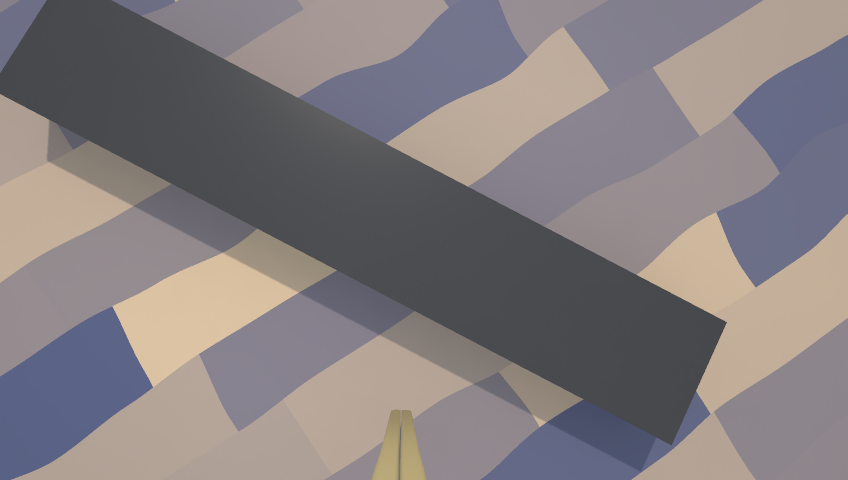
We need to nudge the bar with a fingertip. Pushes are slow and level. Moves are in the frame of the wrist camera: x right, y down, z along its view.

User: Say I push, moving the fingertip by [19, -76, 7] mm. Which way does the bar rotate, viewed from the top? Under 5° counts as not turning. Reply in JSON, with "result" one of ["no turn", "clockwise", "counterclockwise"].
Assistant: {"result": "counterclockwise"}
